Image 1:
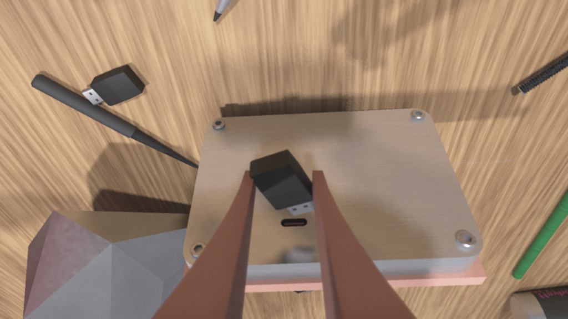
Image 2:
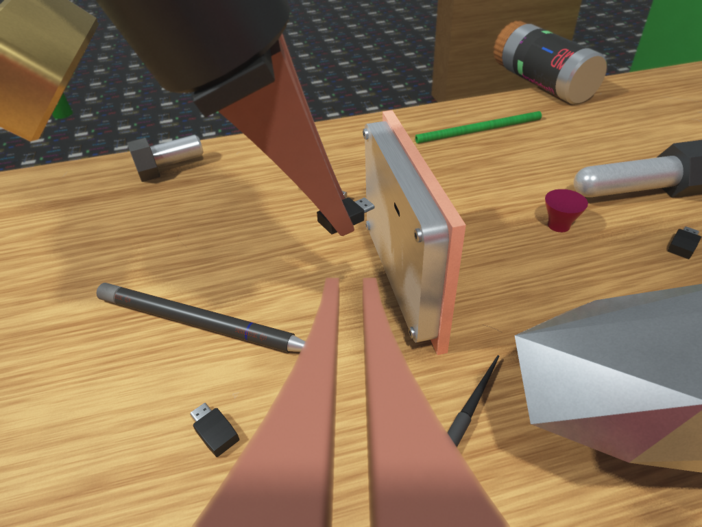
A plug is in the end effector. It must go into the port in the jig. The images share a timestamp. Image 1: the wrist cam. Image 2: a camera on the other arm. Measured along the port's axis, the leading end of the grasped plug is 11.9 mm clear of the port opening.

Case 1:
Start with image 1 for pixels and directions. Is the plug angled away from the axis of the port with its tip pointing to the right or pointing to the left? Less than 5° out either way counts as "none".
Right
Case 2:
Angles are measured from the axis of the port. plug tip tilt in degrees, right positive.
22
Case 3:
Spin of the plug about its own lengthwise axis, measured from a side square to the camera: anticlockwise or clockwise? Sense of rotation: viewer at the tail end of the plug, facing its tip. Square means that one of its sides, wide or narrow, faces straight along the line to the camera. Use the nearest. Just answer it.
Clockwise
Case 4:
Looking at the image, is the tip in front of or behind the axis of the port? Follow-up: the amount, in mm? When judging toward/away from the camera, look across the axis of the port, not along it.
In front, 3.7 mm
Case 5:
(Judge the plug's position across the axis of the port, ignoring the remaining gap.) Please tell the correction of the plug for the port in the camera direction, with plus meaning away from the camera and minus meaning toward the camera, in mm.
+3.7 mm
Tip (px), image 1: [304, 210]
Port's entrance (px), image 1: [294, 222]
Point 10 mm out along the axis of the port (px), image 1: [292, 204]
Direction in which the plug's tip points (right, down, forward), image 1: [0.42, 0.61, 0.67]
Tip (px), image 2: [369, 202]
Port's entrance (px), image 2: [396, 209]
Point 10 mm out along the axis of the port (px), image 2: [375, 213]
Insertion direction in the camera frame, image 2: [0.97, -0.18, 0.14]
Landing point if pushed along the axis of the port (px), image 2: [394, 198]
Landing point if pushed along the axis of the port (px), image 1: [304, 231]
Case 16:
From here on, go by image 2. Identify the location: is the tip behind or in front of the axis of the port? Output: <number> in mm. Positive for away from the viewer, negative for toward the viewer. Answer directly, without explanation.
+0.5
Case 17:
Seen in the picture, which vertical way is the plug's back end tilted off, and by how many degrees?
Down, 13°
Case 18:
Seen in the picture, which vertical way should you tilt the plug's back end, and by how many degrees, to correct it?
Up, 13°
